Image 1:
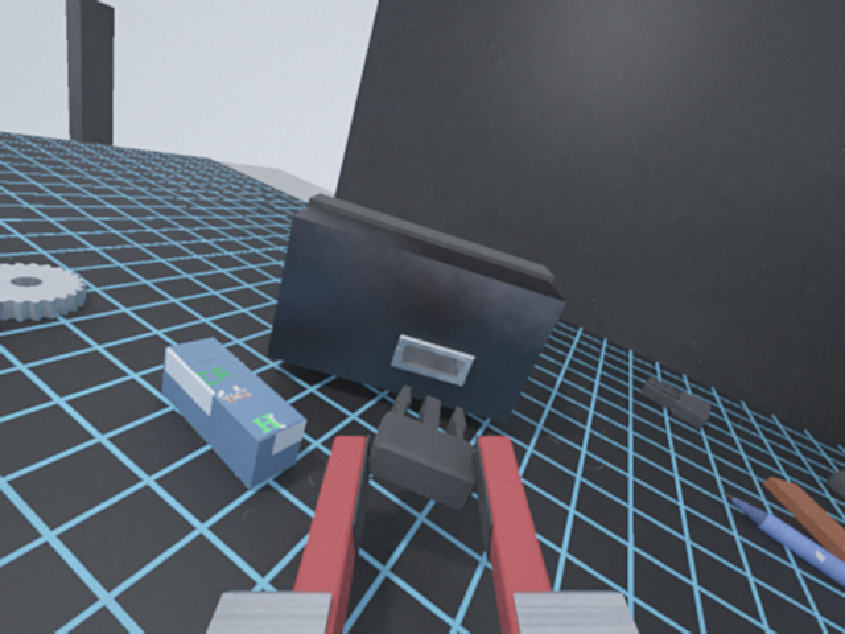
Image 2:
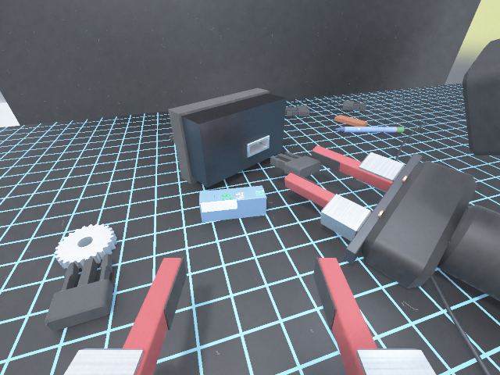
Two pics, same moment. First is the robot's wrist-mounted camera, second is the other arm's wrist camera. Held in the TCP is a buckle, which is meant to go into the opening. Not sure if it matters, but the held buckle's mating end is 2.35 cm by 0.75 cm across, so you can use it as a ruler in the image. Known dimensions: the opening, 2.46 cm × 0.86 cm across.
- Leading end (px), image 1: (429, 406)
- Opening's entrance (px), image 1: (432, 362)
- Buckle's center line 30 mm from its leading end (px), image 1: (422, 461)
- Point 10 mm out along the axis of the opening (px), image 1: (432, 375)
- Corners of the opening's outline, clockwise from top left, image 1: (405, 343), (466, 361), (458, 379), (399, 362)
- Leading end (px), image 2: (278, 157)
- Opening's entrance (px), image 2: (259, 146)
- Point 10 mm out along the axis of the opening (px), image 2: (266, 149)
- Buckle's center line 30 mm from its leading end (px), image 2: (303, 167)
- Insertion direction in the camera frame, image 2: [-0.69, -0.41, 0.59]
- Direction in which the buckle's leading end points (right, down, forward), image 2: [-0.61, -0.36, 0.70]
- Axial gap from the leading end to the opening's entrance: 25 mm
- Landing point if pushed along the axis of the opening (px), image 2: (259, 149)
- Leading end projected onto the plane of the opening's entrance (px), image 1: (430, 367)
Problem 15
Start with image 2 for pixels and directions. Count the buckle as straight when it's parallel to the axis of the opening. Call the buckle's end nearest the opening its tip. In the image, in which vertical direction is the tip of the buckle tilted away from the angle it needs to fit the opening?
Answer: Down
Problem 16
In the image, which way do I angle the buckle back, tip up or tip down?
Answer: Tip up
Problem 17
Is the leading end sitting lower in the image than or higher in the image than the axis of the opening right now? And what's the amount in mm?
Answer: Lower, 2 mm
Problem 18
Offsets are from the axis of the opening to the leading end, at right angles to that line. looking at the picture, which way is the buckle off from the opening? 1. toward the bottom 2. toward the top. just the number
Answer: 1
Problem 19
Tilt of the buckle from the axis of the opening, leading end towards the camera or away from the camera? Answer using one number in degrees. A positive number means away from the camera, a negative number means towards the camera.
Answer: 8
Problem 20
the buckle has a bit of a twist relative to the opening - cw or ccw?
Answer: cw
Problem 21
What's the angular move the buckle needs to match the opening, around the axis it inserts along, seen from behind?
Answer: 4 degrees counterclockwise
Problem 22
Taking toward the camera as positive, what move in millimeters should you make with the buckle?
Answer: 1 mm
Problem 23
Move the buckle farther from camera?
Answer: No
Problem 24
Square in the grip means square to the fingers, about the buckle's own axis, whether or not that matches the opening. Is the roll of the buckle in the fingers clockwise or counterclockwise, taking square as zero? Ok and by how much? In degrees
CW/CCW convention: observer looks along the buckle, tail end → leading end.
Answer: Clockwise, 22 deg
